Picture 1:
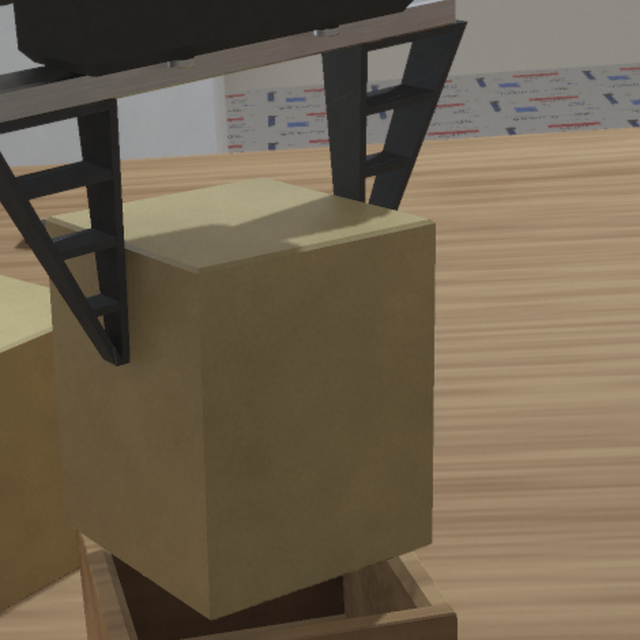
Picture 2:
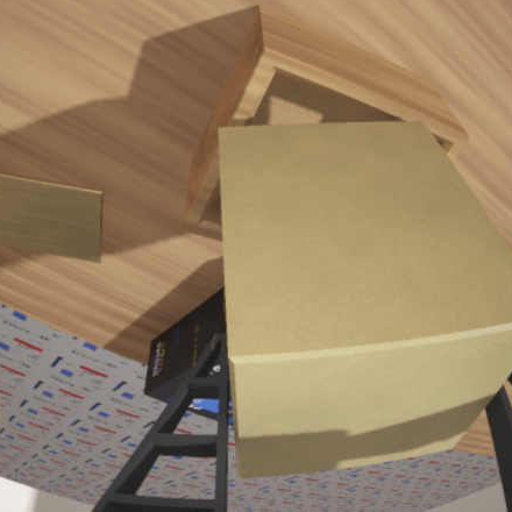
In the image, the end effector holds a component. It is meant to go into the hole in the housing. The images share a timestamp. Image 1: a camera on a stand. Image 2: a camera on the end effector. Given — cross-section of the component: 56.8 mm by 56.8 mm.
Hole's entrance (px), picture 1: [249, 556]
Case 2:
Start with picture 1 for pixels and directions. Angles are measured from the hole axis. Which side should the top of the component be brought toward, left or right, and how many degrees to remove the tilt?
Left, 2.0°
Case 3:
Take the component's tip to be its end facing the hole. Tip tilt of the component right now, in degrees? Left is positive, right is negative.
+2.0°
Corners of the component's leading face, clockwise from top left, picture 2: [221, 128], [418, 122], [386, 261], [228, 273]
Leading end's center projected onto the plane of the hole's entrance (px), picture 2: [314, 190]
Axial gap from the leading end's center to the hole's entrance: 0.7 cm
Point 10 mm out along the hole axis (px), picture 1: [246, 515]
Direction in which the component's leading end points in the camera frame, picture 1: [0.05, 0.96, 0.29]
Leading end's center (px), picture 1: [243, 535]
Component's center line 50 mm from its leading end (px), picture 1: [237, 315]
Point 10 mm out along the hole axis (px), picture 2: [326, 207]
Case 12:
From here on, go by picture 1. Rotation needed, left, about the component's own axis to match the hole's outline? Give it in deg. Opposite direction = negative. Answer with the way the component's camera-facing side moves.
23.0
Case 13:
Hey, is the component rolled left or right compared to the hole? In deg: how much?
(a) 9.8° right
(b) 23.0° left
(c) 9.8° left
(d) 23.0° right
d
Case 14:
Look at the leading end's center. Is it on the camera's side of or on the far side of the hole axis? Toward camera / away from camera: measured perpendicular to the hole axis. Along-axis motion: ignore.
Camera's side
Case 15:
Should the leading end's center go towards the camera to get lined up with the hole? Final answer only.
No
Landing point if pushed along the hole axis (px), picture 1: [244, 562]
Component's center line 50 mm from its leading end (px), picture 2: [354, 341]
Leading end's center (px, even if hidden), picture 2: [316, 204]
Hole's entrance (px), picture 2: [322, 186]
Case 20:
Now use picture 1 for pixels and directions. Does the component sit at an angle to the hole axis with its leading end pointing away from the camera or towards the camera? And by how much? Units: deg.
Towards, 3.5°
